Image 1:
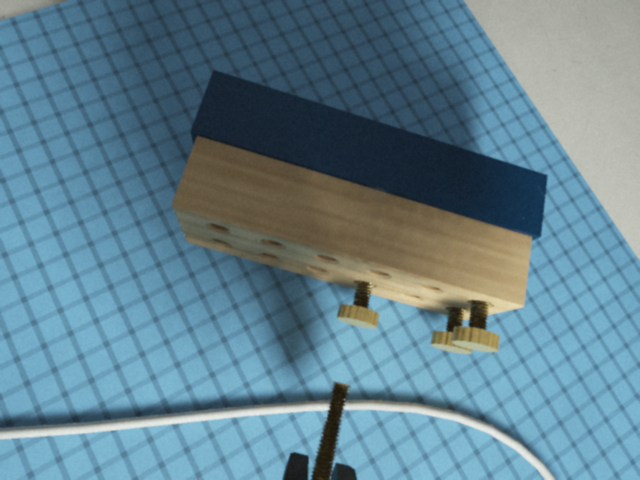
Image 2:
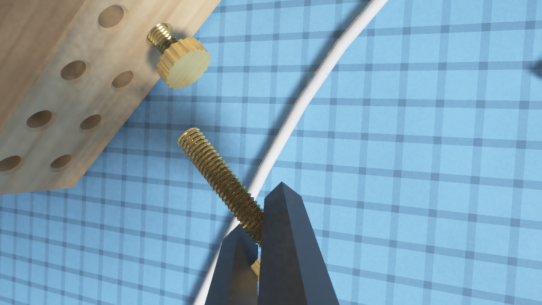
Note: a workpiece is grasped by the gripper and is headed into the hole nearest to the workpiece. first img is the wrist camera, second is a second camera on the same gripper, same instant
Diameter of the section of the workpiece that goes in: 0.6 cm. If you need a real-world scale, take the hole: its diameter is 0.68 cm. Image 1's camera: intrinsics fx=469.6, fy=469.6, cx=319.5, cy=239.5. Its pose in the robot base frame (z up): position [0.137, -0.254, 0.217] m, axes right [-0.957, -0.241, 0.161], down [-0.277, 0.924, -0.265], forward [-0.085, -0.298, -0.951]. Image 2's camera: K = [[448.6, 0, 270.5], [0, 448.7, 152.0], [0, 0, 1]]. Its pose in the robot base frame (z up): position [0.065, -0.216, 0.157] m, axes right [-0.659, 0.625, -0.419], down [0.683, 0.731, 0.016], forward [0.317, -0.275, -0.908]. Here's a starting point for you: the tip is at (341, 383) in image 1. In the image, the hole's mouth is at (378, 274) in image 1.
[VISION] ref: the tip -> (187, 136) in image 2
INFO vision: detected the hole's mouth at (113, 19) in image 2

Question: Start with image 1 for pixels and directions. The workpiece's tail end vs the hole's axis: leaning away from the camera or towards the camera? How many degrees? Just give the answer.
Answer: 0°

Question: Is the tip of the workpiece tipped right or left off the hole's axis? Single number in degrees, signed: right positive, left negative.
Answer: 0

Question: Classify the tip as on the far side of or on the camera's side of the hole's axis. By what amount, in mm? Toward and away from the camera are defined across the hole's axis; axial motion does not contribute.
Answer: camera's side, 0.5 mm

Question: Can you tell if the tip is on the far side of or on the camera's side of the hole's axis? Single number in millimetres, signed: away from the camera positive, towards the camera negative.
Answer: -0.5

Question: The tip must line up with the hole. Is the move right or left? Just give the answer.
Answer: right
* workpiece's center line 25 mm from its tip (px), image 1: (321, 472)
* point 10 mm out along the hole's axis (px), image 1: (372, 304)
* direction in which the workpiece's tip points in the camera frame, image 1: [0.24, -0.92, 0.30]
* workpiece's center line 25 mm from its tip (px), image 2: (256, 222)
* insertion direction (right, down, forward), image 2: [-0.62, -0.73, 0.28]
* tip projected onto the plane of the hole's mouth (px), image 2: (105, 32)
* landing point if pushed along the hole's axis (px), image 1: (366, 271)
